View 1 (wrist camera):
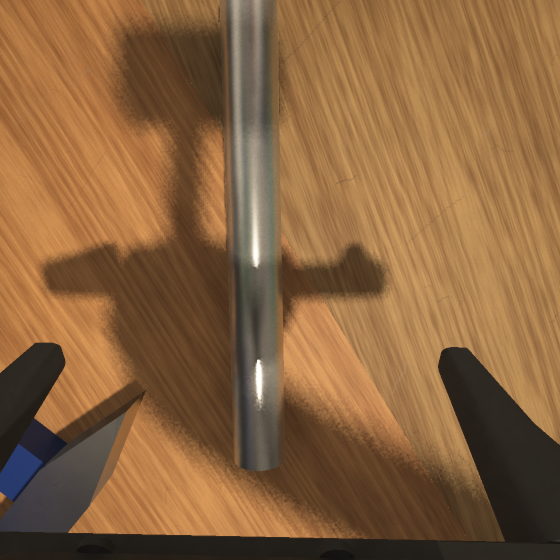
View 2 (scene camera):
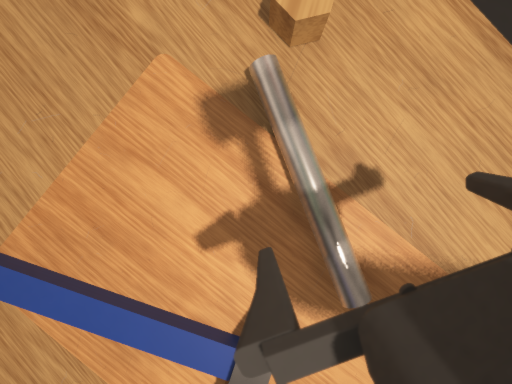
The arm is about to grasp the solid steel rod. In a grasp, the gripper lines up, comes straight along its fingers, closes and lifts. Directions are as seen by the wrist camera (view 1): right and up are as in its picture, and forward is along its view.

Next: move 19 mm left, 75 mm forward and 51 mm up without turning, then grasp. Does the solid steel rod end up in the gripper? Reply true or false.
true

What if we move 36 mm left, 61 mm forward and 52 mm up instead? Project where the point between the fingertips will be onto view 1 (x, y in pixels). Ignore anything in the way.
[168, 200]

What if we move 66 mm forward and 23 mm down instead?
[260, 385]

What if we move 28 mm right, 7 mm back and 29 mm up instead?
[361, 244]

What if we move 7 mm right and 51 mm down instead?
[277, 553]

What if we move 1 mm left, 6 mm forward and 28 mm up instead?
[248, 252]

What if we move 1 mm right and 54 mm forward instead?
[261, 332]
